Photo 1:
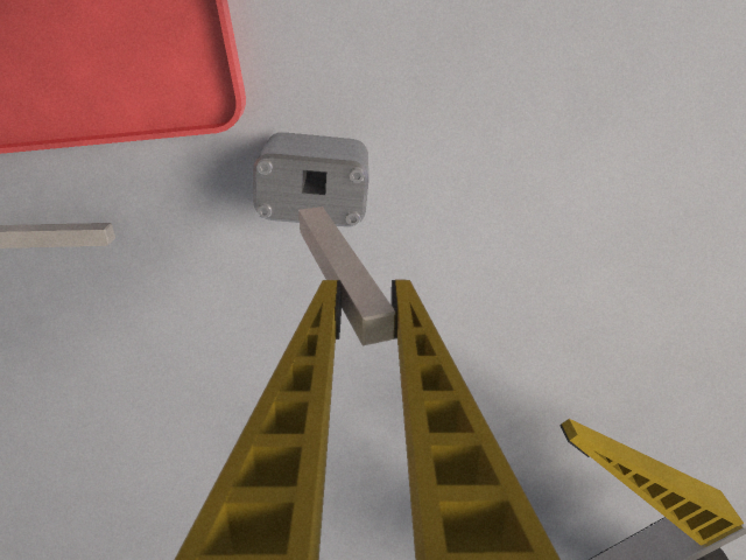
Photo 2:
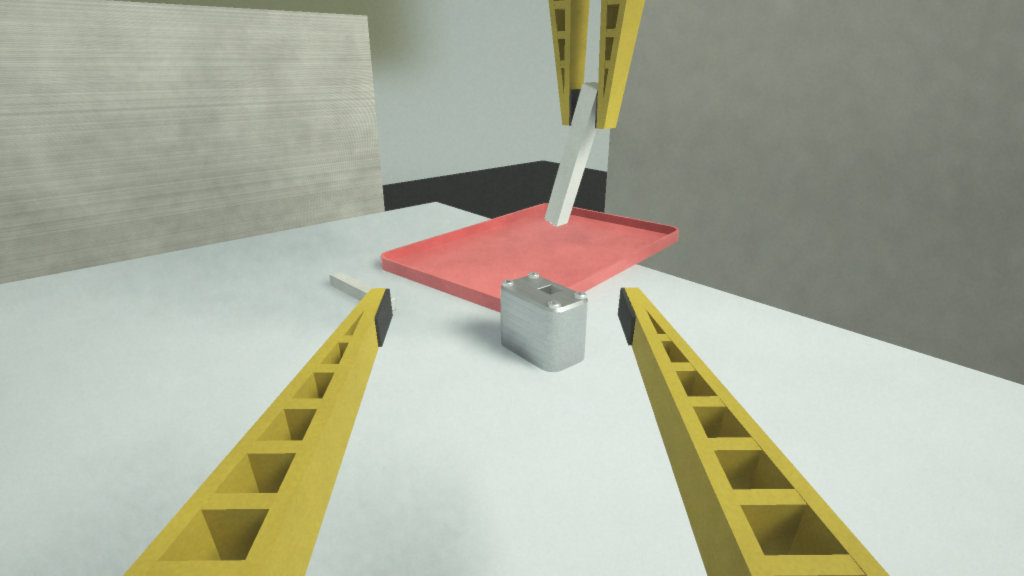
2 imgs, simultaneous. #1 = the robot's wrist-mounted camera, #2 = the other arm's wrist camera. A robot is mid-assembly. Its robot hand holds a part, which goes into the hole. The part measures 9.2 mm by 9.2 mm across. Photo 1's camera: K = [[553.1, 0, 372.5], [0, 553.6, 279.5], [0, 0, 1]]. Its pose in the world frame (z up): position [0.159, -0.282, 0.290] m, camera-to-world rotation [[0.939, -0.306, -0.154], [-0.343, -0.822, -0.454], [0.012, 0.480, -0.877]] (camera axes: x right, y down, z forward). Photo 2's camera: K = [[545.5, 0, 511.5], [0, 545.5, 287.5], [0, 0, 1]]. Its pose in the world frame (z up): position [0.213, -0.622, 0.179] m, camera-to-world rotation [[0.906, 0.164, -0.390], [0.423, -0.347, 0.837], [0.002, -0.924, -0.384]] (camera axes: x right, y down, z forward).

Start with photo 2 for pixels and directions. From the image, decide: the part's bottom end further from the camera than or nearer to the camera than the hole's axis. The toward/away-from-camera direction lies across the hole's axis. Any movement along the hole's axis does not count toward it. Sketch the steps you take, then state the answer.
Photo 2: tip at (555, 221), hole at (550, 289)
Photo 1: tip at (310, 218), hole at (314, 182)
Let g be the gap along the axis, d the offset away from photo 2's camera, and s the offset to the right in photo 2
s ≈ 1.5 mm
In photo 2 it looks 37.2 mm out along the axis: 0.92 g + 0.38 d = 37.2
In photo 1 it looks 2.1 mm across the axis (right is positive): -0.84 d + 0.55 s = 2.1
Solving: g = 41.1 mm, d = -1.5 mm
Answer: nearer
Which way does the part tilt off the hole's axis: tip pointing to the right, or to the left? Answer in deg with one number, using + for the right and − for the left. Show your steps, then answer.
Tip at (555, 221)
50 mm back along its center line: (581, 135)
If it were straight, that would be at (558, 127)
The difference has a component of 22.3 px to the right
At about 1.99 px/mm, that's 22.3 / 1.99 = 11.2 mm
Its back end leans asin(11.2 / 50) = 13° that way, so its tip points to the left
Answer: -13
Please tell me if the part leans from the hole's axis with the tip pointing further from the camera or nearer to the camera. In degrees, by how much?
14° further
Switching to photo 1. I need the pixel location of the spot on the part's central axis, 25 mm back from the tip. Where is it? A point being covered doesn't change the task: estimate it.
(328, 248)
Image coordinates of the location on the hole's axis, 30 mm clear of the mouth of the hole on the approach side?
(307, 207)
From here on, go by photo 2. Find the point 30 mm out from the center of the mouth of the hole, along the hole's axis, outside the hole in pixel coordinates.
(552, 239)
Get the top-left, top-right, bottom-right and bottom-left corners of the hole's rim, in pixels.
(538, 288), (551, 284), (563, 289), (550, 294)
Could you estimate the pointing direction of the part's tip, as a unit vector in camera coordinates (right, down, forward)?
[-0.21, 0.78, 0.60]
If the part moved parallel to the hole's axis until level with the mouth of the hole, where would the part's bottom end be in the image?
(553, 290)
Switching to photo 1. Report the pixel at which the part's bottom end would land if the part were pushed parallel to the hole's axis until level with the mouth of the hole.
(318, 183)
